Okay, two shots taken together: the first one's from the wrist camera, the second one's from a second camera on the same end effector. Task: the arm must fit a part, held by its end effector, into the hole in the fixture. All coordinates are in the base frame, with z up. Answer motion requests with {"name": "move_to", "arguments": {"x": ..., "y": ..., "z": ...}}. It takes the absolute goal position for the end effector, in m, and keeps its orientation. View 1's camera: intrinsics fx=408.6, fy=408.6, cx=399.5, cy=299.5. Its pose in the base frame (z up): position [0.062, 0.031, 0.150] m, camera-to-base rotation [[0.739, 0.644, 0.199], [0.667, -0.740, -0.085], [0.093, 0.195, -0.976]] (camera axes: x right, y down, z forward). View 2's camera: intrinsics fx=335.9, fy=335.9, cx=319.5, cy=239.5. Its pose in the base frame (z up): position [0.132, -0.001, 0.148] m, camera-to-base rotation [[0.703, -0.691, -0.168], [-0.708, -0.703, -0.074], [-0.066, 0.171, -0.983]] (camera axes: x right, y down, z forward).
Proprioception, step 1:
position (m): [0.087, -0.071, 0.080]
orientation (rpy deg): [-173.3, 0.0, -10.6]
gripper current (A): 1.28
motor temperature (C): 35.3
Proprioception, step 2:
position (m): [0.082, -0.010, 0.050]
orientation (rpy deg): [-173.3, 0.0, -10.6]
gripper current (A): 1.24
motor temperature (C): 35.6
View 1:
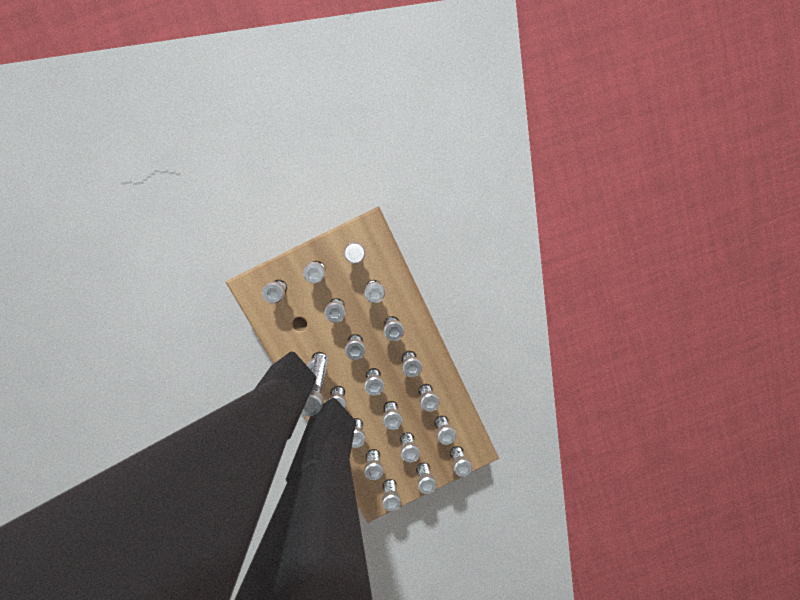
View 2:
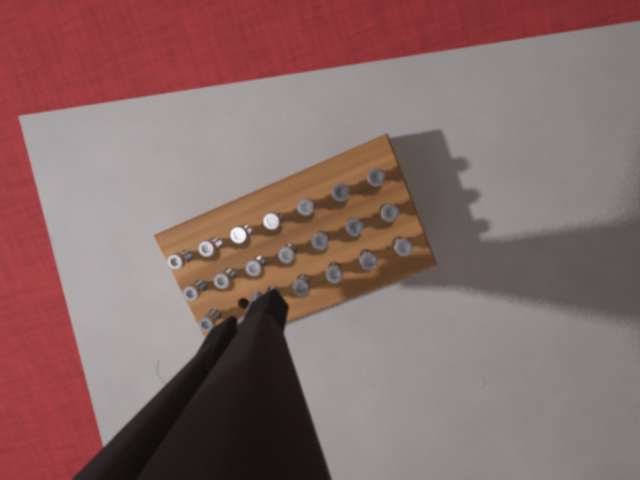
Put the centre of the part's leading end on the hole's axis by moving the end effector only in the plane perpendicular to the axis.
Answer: {"name": "move_to", "arguments": {"x": 0.071, "y": -0.009, "z": 0.050}}

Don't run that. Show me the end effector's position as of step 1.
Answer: [0.087, -0.071, 0.080]

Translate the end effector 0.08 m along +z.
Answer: {"name": "move_to", "arguments": {"x": 0.082, "y": -0.010, "z": 0.130}}
